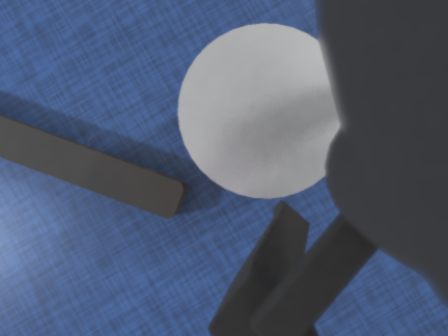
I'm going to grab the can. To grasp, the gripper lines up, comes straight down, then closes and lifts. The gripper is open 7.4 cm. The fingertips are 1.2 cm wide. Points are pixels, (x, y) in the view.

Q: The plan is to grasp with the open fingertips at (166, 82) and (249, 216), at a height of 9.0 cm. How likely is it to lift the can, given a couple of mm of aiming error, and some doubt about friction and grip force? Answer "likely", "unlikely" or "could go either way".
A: unlikely
